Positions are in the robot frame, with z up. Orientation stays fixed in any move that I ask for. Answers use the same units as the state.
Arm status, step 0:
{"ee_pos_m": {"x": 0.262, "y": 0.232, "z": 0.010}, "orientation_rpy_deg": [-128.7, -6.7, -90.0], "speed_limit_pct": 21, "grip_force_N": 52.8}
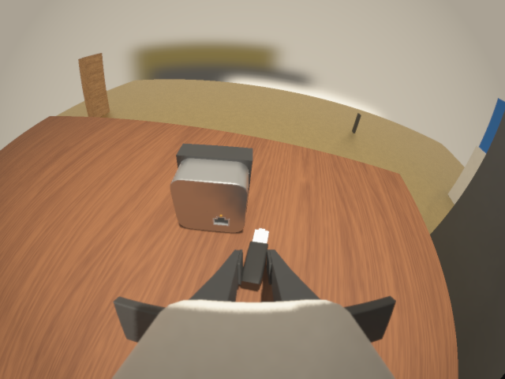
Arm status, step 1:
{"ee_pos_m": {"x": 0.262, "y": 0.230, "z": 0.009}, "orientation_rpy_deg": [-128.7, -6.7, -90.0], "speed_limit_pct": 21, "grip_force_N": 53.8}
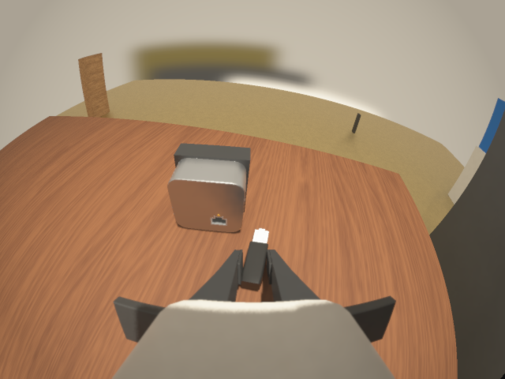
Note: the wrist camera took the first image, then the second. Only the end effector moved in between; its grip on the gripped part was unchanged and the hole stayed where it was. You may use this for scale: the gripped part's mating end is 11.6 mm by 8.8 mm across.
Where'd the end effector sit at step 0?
{"x": 0.262, "y": 0.232, "z": 0.010}
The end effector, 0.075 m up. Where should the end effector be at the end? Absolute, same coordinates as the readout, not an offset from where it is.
{"x": 0.262, "y": 0.230, "z": 0.084}
